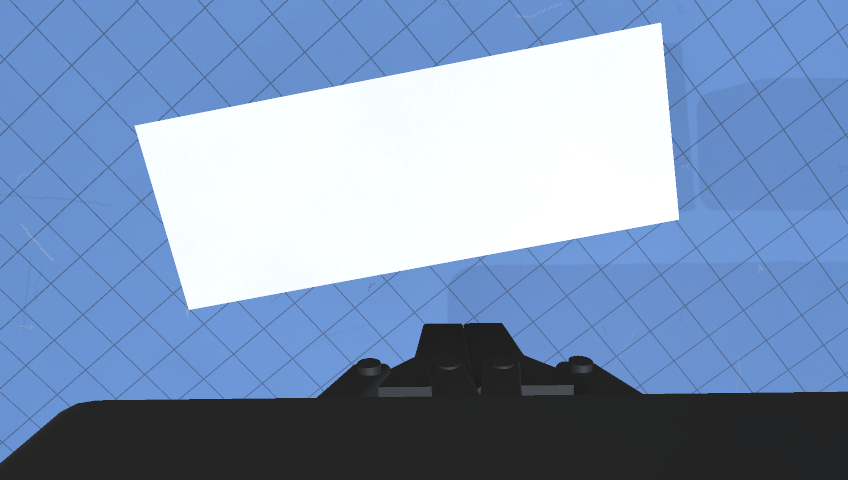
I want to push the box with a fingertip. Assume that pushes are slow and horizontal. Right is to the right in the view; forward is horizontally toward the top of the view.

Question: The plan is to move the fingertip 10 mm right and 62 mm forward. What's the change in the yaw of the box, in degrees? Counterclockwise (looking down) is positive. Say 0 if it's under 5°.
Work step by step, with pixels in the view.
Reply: The push goes from (463, 357) to (511, 94).
In the view, it goes mostly up.
The center of mass is at (413, 167).
The push's line passes right of the center of mass.
Pushing up, right of the center of mass, turns it counterclockwise.
Answer: 35
